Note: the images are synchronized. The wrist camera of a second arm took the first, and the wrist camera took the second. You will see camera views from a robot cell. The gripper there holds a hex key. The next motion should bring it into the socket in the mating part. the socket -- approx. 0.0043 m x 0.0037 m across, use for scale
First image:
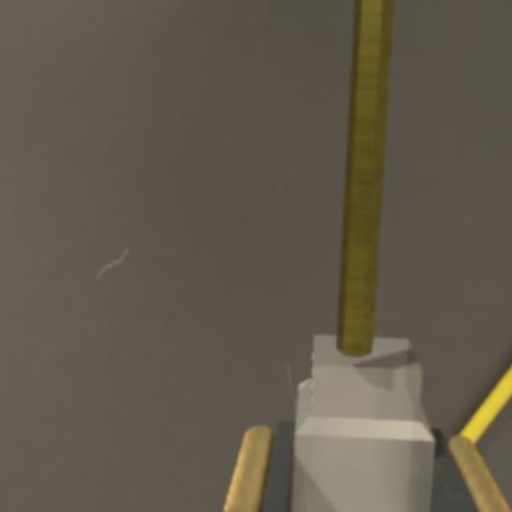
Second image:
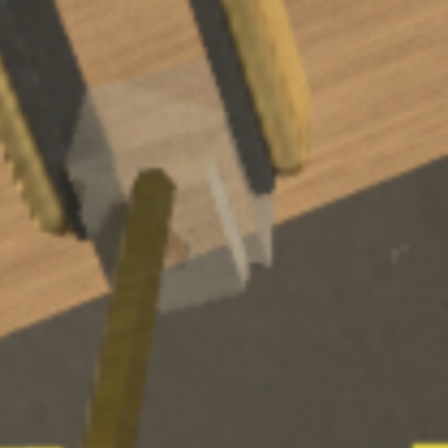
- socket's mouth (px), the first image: [364, 351]
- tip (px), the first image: [354, 352]
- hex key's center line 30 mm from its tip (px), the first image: [372, 30]
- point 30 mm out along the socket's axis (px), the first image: [381, 63]
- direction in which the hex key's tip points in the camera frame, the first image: [-0.05, 0.99, 0.13]
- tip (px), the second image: [153, 186]
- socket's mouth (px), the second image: [164, 252]
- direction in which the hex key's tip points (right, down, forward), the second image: [0.01, -0.62, 0.78]
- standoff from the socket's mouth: 2.0 mm
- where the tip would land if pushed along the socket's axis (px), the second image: [155, 175]
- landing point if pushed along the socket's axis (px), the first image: [352, 372]
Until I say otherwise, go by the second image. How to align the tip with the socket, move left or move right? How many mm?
right, 1.7 mm
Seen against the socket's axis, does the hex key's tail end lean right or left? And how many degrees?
0 degrees
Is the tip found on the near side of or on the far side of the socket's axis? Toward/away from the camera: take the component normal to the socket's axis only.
near side
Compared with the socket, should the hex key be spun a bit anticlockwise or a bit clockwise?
anticlockwise
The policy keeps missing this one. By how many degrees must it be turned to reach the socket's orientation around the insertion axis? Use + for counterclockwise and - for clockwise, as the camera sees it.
11°
